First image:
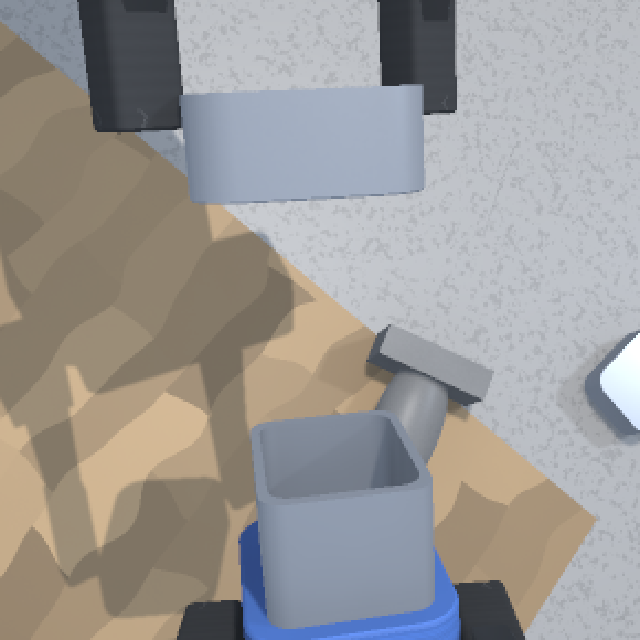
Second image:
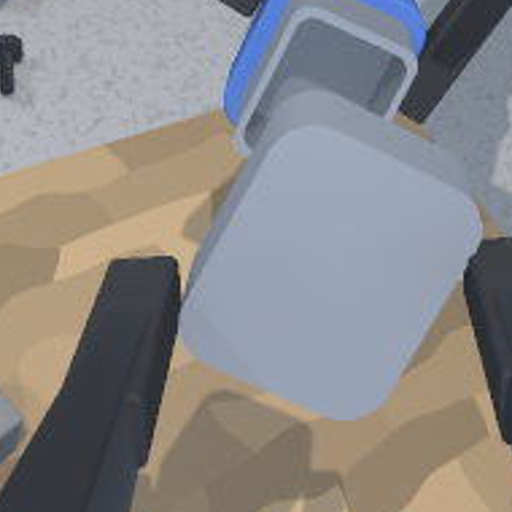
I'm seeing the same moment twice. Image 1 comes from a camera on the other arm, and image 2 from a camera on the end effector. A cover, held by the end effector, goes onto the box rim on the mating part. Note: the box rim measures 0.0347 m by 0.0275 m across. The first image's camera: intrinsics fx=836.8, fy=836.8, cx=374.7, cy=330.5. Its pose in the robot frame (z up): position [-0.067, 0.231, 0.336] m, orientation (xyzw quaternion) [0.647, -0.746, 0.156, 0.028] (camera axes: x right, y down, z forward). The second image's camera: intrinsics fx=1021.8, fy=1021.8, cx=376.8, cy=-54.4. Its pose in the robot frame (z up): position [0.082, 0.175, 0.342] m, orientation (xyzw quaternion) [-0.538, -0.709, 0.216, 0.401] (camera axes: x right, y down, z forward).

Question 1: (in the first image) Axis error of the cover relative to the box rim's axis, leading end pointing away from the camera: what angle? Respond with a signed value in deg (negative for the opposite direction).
0
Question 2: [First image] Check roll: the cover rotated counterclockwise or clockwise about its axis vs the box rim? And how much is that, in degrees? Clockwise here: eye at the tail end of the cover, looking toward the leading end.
2° clockwise
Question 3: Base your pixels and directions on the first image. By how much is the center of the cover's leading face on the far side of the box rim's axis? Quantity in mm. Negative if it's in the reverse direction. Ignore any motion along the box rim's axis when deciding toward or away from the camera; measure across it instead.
3.5
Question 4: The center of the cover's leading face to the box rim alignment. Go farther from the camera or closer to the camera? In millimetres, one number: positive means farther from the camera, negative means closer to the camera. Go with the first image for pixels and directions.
-3.5
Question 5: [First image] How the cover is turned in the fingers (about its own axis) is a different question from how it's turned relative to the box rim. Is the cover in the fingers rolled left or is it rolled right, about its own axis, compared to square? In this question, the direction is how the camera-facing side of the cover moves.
Left
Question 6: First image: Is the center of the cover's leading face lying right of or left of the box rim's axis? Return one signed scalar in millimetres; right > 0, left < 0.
-2.5
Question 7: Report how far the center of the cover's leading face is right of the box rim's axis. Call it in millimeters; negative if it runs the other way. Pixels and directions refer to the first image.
-2.5
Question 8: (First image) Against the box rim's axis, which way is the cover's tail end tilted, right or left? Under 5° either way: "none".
none
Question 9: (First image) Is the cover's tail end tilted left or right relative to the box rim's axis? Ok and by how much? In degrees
0°
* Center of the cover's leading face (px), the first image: (303,185)
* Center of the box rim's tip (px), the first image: (334,452)
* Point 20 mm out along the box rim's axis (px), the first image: (328,339)
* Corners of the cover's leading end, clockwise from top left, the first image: (202,179), (387,170), (434,193), (186,207)
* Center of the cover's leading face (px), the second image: (329,229)
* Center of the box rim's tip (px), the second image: (324,103)
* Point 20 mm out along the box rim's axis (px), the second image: (325,142)
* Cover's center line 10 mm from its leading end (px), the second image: (329,261)
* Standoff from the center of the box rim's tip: 44.8 mm
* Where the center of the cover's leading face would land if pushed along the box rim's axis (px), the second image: (326,123)
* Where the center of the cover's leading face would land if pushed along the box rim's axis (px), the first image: (319,444)
